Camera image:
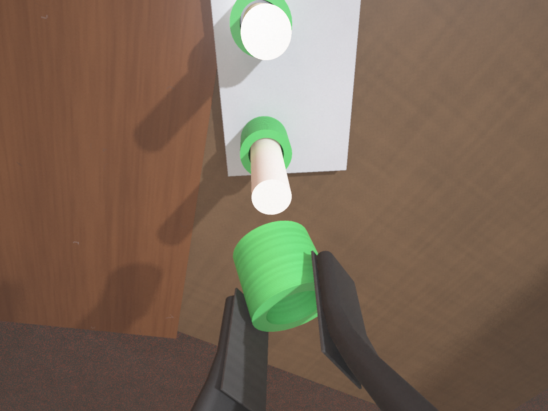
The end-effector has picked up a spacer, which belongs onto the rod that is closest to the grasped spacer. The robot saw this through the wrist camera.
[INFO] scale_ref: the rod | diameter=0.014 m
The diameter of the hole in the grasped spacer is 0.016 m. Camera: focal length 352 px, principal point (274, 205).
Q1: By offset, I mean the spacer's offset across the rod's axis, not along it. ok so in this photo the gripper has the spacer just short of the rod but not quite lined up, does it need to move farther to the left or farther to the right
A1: farther to the right
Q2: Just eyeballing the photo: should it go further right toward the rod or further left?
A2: It should go further right.
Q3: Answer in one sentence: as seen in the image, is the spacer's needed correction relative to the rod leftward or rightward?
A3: Its needed correction is rightward.
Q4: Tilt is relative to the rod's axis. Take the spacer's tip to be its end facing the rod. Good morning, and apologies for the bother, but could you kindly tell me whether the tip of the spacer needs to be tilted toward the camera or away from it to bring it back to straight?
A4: Away
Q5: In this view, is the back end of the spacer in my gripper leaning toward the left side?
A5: No
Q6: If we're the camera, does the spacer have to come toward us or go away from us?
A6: toward us
